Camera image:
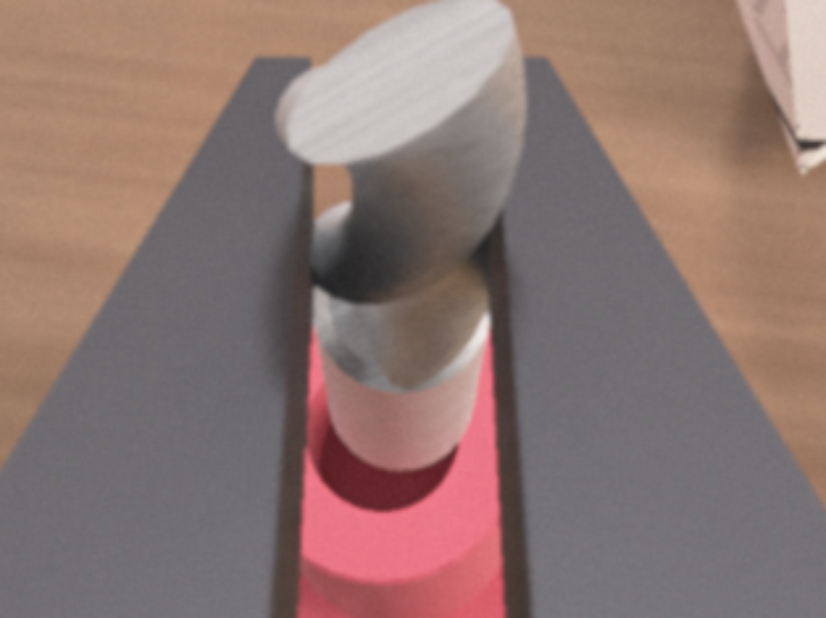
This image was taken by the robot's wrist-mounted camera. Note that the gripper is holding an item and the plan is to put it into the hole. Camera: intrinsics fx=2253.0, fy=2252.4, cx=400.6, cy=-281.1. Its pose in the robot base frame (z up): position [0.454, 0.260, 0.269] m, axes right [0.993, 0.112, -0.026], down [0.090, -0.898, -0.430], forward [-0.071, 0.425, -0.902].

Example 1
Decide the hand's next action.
Shift the item 2.4 mm left and 1.4 mm up in the image. Then guide it straight in.
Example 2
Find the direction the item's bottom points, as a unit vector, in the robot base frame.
[-0.03, 0.00, -1.00]
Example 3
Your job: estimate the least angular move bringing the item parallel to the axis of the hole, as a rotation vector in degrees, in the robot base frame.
[0, -1, 0]
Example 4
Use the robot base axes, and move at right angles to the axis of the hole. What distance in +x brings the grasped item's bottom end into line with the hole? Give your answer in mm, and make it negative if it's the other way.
-2.5
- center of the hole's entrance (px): [382, 431]
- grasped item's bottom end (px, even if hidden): [401, 395]
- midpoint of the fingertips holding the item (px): [401, 159]
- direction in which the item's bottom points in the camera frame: [0.00, 0.43, 0.90]
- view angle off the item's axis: 8.8°
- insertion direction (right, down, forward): [0.03, 0.43, 0.90]
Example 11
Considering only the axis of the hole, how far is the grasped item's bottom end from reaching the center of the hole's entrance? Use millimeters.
Can't tell exactly from nearly end-on: probably 18 to 40 mm. A look from the side would settle it.
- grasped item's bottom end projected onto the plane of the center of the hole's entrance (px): [409, 447]
